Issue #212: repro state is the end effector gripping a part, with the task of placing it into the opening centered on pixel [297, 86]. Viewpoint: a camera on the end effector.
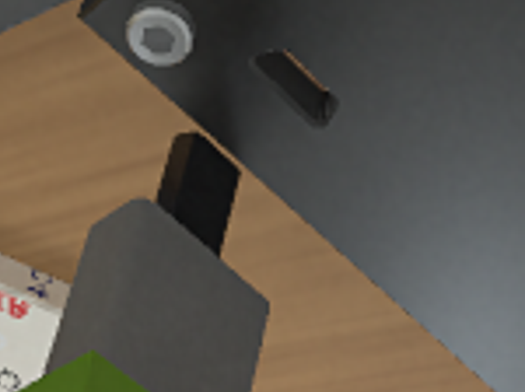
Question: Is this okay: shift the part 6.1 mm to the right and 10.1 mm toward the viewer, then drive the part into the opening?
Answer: Yes. It's already straight, so go ahead.
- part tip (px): [211, 155]
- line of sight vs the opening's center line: 41°
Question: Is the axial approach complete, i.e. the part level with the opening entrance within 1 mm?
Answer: yes
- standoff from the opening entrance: 0.1 mm
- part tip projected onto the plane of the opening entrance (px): [211, 154]
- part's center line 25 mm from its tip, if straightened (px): [156, 359]
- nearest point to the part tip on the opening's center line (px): [297, 87]
